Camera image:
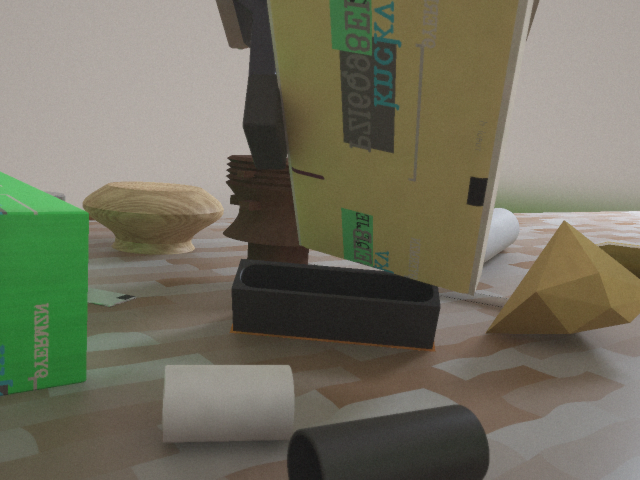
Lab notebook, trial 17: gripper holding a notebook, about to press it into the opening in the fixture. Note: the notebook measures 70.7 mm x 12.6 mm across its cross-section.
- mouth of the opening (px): [336, 281]
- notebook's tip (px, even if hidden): [385, 258]
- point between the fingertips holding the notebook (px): [372, 148]
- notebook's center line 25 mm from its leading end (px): [386, 212]
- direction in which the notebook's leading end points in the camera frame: [0.07, 0.68, 0.73]
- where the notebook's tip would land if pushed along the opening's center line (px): [383, 274]
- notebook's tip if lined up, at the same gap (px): [337, 265]
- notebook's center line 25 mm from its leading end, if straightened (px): [393, 202]
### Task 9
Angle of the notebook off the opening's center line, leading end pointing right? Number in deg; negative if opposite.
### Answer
+5
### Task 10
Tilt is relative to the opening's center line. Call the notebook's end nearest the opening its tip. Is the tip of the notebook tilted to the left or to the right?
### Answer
The tip is tilted to the right.
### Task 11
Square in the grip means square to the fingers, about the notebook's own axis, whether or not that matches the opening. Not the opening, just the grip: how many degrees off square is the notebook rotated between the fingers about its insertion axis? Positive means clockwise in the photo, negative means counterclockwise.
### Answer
20°
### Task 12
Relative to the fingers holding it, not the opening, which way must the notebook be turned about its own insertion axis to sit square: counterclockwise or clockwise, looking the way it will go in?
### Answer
Counterclockwise
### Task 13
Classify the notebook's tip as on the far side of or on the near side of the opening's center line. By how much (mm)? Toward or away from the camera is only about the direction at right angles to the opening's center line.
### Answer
7.8 mm to the far side
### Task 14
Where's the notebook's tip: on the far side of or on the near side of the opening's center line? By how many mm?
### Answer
7.8 mm to the far side
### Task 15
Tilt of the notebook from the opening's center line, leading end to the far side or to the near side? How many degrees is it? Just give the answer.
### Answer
14° to the far side
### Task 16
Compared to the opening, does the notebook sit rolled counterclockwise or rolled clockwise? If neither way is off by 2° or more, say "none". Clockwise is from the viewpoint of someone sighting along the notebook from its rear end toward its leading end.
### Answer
clockwise
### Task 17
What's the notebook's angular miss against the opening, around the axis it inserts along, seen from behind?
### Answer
20 degrees clockwise
